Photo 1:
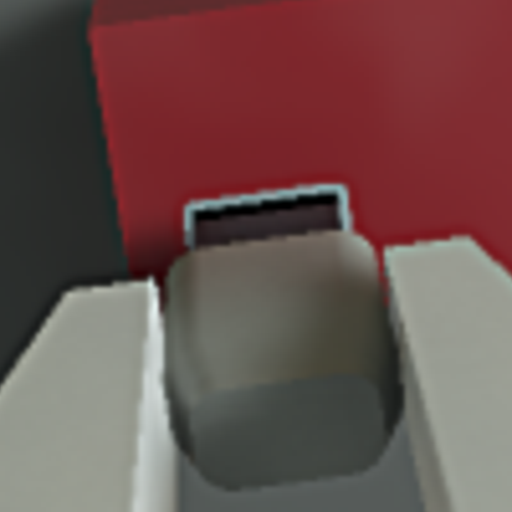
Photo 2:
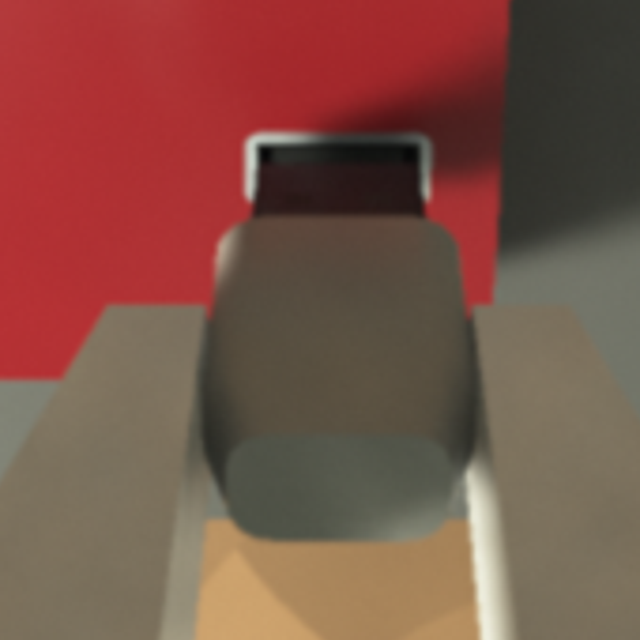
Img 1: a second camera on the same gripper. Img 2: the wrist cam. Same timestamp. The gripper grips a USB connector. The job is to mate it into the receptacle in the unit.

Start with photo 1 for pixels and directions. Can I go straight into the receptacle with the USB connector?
Yes. It's lined up and straight, so guide it straight in.
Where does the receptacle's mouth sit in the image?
(268, 226)
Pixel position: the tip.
(268, 237)
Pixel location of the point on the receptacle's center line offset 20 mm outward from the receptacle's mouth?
(278, 325)
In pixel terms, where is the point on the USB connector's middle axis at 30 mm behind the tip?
(285, 401)
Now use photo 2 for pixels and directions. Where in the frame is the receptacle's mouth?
(338, 170)
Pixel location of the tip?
(338, 188)
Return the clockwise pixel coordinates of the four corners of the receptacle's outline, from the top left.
(254, 142), (421, 142), (420, 198), (256, 198)
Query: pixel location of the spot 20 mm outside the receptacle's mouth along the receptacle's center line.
(338, 317)
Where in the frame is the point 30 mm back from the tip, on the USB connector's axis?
(338, 438)
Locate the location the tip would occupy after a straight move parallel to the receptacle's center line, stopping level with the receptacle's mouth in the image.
(338, 171)
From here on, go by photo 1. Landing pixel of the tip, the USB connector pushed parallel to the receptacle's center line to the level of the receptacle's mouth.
(267, 225)
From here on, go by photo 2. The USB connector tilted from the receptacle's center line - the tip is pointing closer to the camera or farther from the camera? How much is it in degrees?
Closer, 0.1°
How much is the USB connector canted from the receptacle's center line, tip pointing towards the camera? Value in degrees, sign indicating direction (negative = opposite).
0.1
